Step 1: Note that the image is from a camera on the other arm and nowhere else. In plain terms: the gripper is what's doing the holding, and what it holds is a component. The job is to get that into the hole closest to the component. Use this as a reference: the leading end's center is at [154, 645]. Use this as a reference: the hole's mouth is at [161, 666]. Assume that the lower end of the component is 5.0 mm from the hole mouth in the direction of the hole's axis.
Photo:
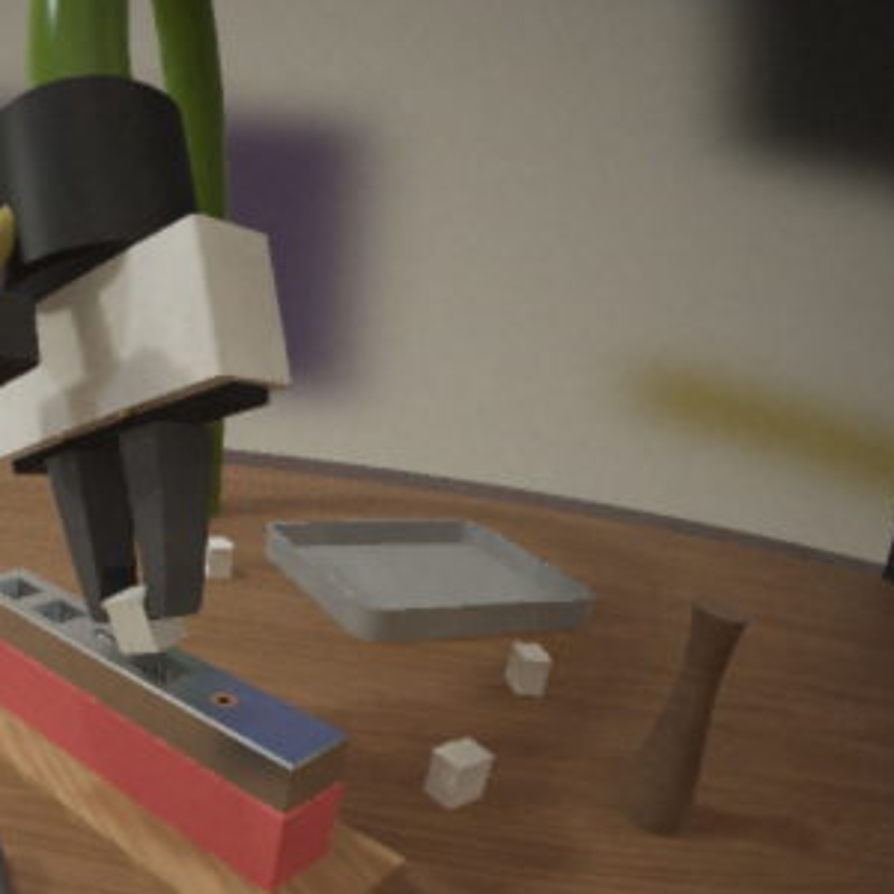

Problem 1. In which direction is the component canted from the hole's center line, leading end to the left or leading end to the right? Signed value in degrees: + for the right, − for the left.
+22
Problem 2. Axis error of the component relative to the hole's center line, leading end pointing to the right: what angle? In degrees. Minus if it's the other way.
+22
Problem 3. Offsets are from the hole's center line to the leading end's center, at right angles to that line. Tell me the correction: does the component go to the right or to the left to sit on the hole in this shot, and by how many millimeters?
To the right, 3 millimeters
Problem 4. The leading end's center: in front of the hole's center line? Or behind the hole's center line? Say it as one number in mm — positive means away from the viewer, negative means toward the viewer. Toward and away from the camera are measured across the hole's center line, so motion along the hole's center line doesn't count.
+6
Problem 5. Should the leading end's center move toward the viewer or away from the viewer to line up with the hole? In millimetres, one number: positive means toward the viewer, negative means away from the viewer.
+6
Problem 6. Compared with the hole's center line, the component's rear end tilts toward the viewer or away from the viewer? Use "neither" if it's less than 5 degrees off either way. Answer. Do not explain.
away
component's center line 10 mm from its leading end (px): [145, 618]
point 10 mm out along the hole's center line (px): [163, 640]
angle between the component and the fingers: 16 degrees
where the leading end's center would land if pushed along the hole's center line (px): [153, 658]
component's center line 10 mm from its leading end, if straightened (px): [156, 618]
